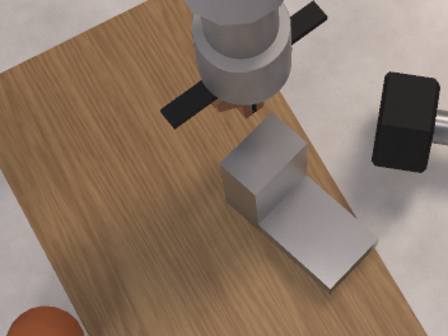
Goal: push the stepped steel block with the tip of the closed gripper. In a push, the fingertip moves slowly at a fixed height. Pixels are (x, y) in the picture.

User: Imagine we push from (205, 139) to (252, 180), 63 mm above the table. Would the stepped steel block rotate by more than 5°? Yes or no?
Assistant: Yes
